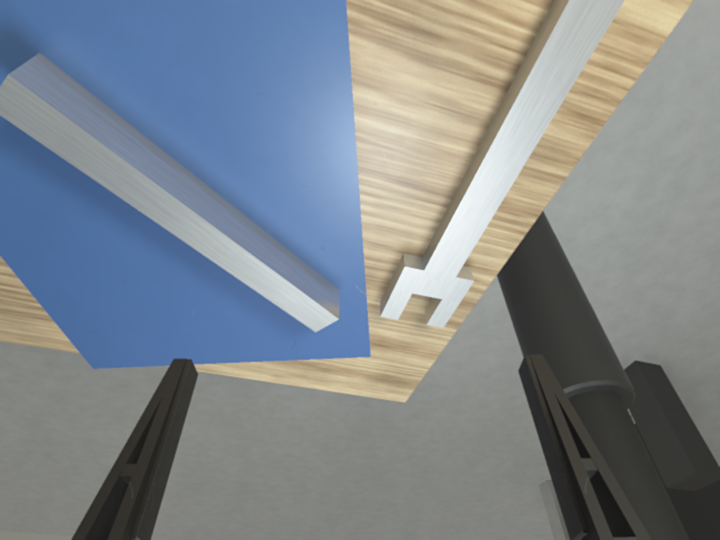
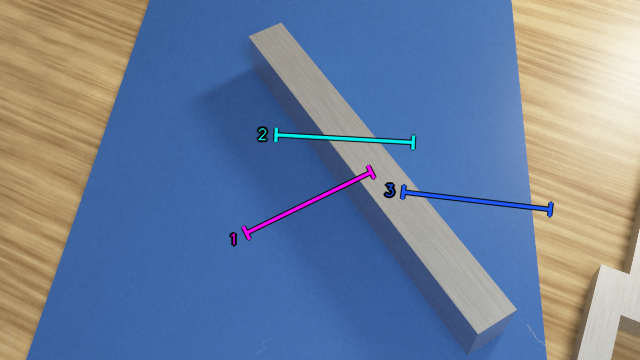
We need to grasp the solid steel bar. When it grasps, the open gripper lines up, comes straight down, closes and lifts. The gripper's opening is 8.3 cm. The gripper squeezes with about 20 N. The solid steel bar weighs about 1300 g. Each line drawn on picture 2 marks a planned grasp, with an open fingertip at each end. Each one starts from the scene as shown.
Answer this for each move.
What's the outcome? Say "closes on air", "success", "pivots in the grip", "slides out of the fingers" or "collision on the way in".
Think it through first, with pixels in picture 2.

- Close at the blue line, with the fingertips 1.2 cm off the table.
Open fingertips: [403, 192] and [550, 209]
Way in: a finger hits the solid steel bar at [404, 180].
Answer: collision on the way in

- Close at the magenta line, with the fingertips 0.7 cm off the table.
Open fingertips: [246, 233] and [371, 172]
Way in: a finger hits the solid steel bar at [372, 145].
Answer: collision on the way in
